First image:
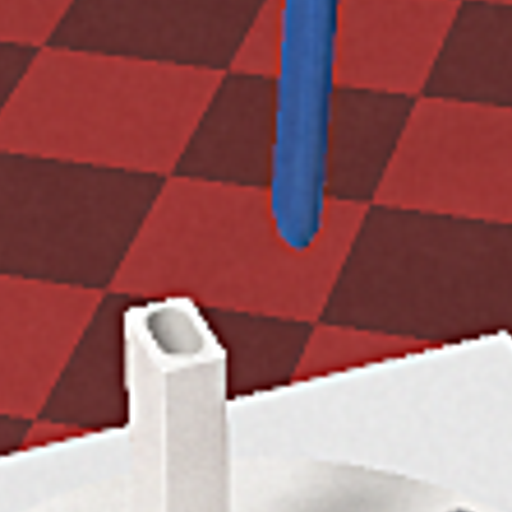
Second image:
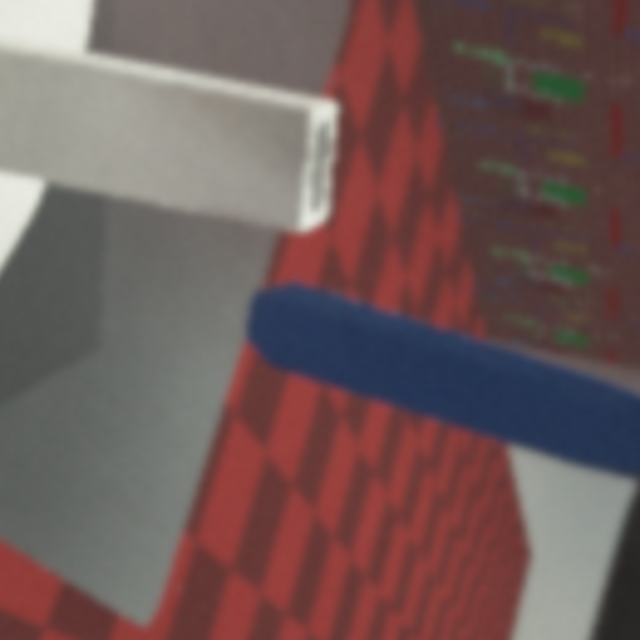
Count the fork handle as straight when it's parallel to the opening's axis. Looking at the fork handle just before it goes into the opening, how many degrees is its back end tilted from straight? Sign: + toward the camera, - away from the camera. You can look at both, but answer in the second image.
+4.6°

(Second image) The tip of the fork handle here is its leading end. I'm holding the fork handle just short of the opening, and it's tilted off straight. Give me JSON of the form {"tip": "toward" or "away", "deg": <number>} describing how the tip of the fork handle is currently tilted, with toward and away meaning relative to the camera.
{"tip": "away", "deg": 4.6}

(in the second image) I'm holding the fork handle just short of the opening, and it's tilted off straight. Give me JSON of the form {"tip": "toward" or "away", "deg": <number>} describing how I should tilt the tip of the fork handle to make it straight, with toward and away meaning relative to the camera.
{"tip": "toward", "deg": 4.6}

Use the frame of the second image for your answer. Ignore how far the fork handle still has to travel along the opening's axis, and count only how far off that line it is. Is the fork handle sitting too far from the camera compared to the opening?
No

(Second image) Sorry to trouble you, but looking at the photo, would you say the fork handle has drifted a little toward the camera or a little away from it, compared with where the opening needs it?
toward

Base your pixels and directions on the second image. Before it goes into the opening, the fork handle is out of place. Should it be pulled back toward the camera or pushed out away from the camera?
Pushed out

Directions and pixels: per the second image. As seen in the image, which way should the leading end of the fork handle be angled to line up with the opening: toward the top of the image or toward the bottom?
bottom

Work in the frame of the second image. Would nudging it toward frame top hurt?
No

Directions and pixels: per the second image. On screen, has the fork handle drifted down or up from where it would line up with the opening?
Down

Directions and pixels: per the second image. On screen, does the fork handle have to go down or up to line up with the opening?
Up
